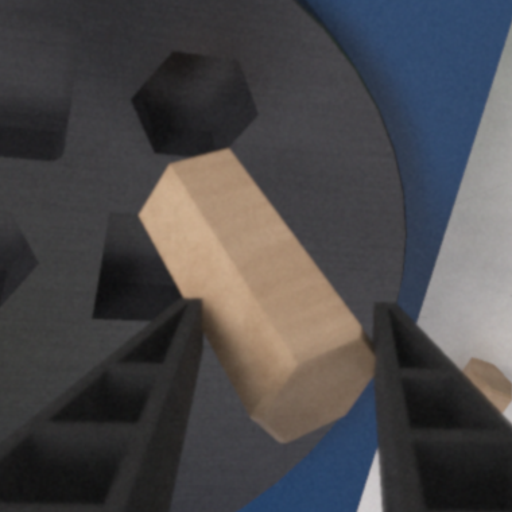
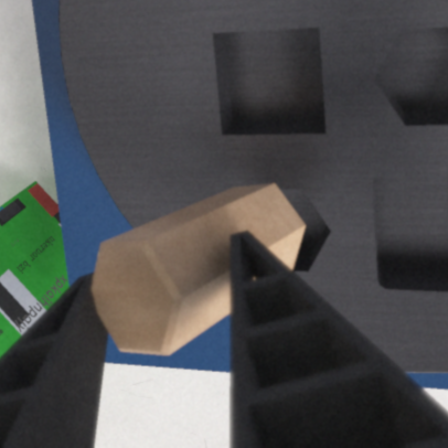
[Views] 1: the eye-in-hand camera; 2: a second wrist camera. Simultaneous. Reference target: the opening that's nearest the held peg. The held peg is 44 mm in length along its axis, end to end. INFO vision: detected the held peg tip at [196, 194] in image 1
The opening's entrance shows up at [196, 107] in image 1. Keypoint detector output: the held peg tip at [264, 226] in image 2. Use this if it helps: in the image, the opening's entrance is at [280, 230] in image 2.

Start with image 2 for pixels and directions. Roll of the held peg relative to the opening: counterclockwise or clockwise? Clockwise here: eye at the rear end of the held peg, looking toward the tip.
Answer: counterclockwise
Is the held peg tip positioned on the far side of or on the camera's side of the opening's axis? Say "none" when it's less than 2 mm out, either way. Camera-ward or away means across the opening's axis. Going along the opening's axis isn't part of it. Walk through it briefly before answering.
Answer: Image 2: tip at [264, 226], opening at [280, 230]
Image 1: tip at [196, 194], opening at [196, 107]
Let g be the gap along the axis, d the offset away from image 2's camera, and s the offset to the right in image 2
s ≈ -3.7 mm
In image 2 it looks 0.4 mm out along the axis: 0.44 g + 0.9 d + 0.02 s = 0.4
In image 1 it looks 15.0 mm out along the axis: 0.42 g - 0.67 d - 0.61 s = 15.0
Solving: g = 17.5 mm, d = -8.0 mm
Answer: camera's side
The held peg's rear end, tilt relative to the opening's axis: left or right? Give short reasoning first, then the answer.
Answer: Tip at [264, 226]
30 mm back along its center line: [180, 271]
If it were straight, that would be at [236, 298]
The difference has a component of 62.0 px left
At about 5.65 px/mm, that's 62.0 / 5.65 = 11.0 mm
Its rear end leans asin(11.0 / 30) = 22° that way, so its tip points right
Answer: left
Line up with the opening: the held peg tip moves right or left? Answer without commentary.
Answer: right
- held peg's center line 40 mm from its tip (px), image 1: [309, 369]
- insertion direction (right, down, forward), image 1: [-0.23, -0.36, 0.90]
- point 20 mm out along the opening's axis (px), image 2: [267, 269]
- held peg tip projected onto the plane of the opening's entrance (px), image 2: [276, 196]
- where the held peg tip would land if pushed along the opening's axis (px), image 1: [189, 148]
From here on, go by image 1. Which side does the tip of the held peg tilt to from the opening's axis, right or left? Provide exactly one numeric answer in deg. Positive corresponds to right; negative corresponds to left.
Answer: -17
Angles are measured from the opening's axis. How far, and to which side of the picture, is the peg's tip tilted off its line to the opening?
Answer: 17° to the left
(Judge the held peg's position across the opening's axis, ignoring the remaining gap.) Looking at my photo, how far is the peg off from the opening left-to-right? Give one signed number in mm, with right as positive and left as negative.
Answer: -2.5 mm
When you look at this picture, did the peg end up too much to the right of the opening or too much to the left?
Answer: left
